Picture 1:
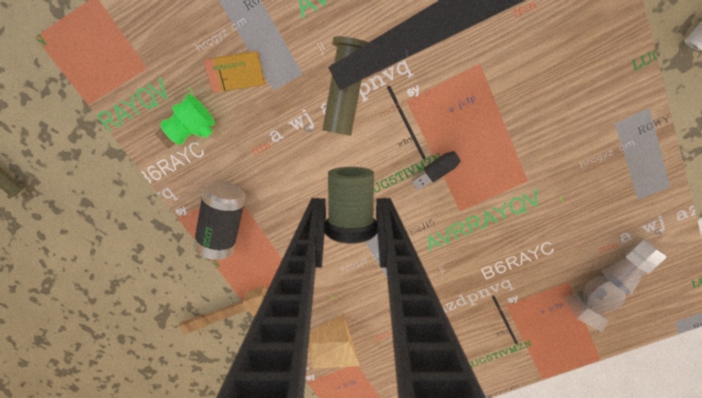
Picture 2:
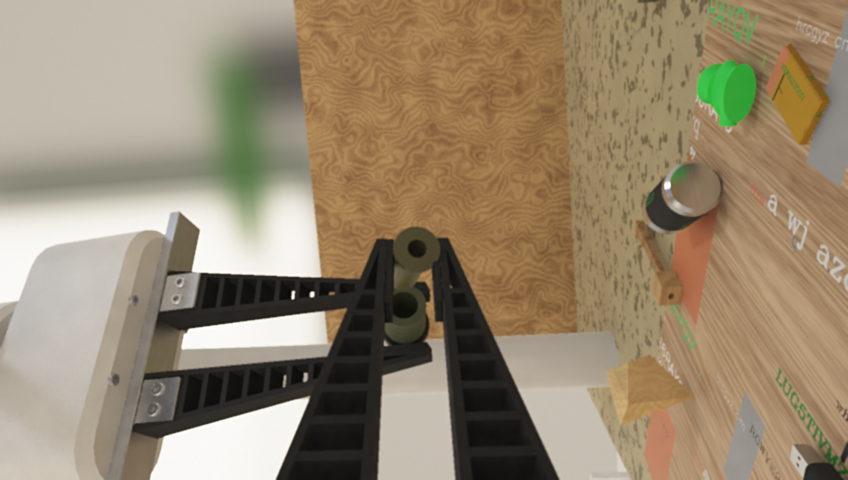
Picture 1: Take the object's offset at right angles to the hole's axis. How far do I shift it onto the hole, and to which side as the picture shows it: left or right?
5 mm to the right
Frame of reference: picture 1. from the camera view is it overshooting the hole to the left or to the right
to the left
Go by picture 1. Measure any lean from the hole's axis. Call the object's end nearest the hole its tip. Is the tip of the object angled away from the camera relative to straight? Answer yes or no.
no
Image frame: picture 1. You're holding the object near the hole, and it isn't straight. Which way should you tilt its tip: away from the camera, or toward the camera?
away
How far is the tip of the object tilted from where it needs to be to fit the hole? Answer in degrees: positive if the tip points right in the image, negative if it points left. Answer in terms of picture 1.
-11.0°
